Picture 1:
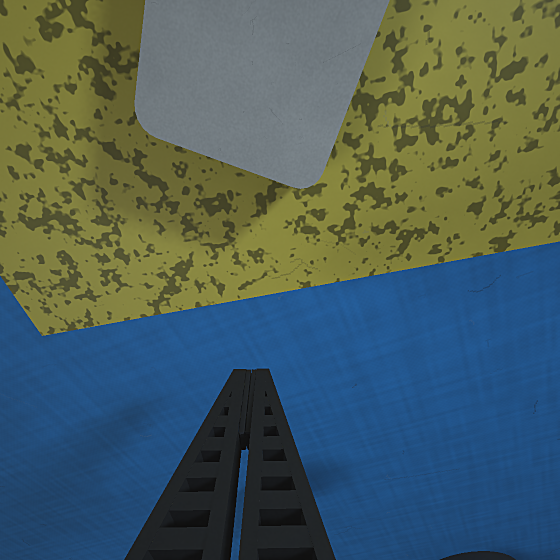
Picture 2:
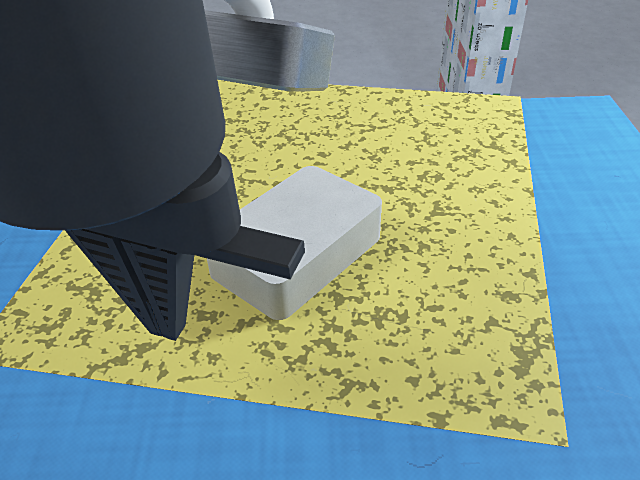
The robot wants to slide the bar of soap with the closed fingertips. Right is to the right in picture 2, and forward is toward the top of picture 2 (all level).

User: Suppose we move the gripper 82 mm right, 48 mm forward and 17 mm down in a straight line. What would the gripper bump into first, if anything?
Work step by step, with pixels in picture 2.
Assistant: Path of the gripper's tip: (167, 329) to (369, 272)
Height above the table: 48 mm to 31 mm
Nothing is in the way.
Answer: Nothing
